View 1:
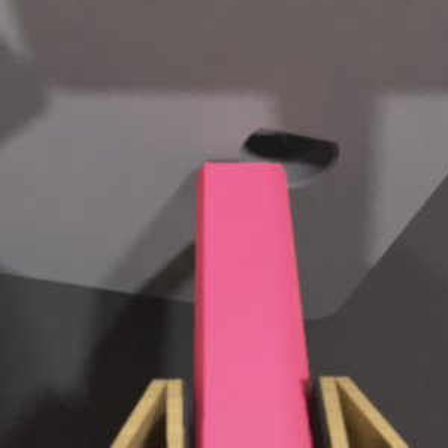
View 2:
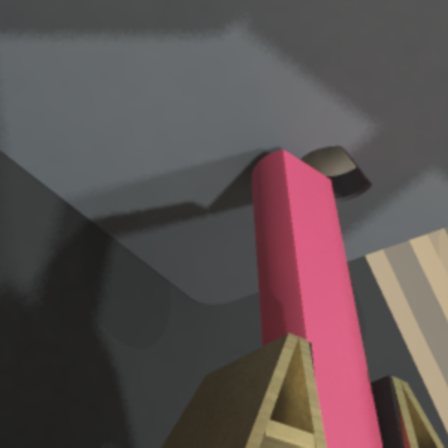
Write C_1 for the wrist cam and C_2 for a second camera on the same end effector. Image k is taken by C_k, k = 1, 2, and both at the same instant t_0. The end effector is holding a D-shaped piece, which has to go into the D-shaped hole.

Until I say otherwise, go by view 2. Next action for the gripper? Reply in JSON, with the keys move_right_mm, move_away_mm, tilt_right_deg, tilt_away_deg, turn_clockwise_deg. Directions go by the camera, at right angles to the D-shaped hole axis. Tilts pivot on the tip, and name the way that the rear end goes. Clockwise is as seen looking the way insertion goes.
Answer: {"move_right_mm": 7.2, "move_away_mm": 3.3, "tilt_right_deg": -1, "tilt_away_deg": 4, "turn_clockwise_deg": 17}
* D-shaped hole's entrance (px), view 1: (287, 156)
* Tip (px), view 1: (241, 180)
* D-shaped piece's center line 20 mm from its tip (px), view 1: (246, 288)
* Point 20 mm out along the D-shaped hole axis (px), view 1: (305, 267)
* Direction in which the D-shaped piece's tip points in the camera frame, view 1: [0.05, -0.63, 0.77]
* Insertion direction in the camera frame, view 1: [0.02, -0.68, 0.74]
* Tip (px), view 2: (291, 176)
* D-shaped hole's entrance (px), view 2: (333, 175)
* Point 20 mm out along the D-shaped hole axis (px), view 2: (349, 275)
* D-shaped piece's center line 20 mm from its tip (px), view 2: (303, 273)
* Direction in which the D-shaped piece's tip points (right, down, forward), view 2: [-0.02, -0.62, 0.78]
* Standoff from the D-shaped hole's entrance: 0.2 cm
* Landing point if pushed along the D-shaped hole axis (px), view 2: (290, 168)
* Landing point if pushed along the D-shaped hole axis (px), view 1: (240, 171)
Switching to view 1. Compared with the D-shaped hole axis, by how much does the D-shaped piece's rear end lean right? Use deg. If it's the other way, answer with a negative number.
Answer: -1.5
